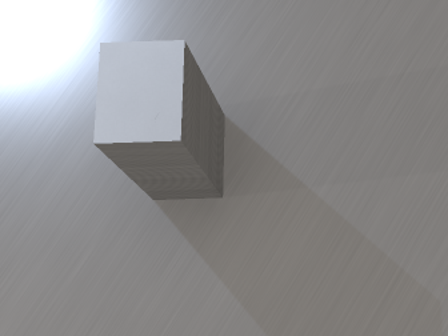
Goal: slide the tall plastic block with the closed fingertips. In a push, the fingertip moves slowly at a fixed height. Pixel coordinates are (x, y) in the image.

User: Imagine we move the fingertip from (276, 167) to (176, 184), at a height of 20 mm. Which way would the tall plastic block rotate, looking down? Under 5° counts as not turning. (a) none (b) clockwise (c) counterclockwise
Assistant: b

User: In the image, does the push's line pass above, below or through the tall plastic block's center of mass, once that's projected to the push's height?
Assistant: Below it

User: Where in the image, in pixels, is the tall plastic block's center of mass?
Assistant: (167, 127)

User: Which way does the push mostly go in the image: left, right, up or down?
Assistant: left
